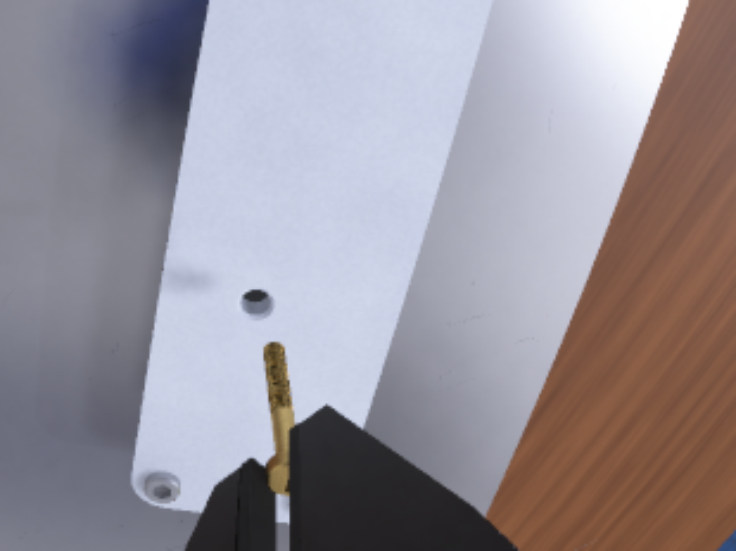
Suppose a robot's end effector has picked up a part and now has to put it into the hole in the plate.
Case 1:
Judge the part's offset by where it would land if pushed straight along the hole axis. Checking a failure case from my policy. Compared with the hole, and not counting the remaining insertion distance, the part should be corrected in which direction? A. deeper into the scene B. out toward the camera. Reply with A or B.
A

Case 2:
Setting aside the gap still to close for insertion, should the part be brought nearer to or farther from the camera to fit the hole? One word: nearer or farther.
farther

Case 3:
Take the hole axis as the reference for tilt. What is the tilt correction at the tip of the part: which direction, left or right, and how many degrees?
Right, 3°

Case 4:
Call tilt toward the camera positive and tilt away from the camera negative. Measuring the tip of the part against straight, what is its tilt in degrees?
+4°

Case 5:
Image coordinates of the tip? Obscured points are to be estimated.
(273, 349)

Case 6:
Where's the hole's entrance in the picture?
(255, 304)

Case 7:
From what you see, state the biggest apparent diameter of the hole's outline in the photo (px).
30

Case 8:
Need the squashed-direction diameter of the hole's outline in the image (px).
26

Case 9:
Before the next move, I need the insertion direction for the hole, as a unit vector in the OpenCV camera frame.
[-0.02, -0.52, 0.85]

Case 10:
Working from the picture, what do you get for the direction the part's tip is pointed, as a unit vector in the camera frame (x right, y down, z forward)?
[-0.07, -0.57, 0.82]

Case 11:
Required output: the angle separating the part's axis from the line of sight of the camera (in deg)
39

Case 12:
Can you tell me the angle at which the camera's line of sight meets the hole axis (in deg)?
32

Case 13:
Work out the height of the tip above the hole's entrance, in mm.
15

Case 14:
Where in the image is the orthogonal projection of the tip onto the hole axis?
(257, 363)

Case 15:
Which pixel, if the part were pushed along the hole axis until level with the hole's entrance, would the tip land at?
(270, 291)
